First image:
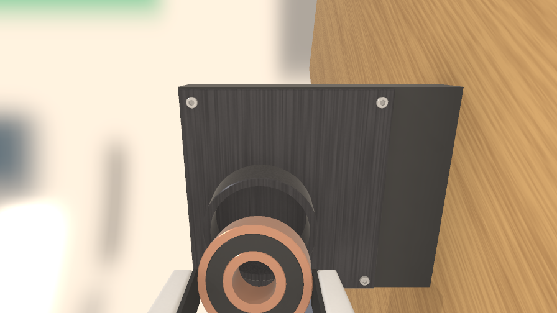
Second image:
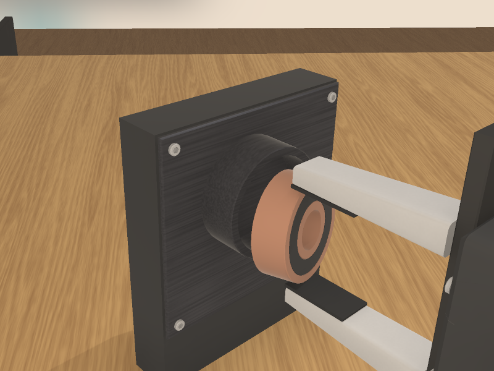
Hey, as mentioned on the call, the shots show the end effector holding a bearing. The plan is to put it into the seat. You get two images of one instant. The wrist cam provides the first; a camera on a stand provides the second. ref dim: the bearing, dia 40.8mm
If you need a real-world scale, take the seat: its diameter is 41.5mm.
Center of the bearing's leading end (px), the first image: (258, 267)
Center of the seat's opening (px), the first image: (260, 232)
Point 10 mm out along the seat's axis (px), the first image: (259, 245)
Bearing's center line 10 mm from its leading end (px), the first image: (255, 278)
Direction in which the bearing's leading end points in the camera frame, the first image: [0.07, -0.05, 1.00]
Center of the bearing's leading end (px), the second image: (279, 221)
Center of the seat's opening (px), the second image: (275, 204)
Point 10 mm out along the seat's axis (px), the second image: (294, 213)
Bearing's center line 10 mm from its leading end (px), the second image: (302, 227)
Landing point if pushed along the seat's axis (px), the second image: (259, 211)
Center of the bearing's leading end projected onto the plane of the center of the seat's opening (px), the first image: (259, 251)
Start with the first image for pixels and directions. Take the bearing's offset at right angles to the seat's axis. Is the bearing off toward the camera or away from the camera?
away from the camera
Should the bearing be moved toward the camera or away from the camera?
toward the camera
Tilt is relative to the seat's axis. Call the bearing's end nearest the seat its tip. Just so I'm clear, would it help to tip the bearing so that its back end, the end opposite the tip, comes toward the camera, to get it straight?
No
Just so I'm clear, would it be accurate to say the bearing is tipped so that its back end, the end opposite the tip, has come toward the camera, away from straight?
Yes
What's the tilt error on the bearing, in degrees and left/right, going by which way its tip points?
5.3° right
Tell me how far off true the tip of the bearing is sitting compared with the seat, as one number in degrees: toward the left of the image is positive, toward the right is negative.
-5.3°
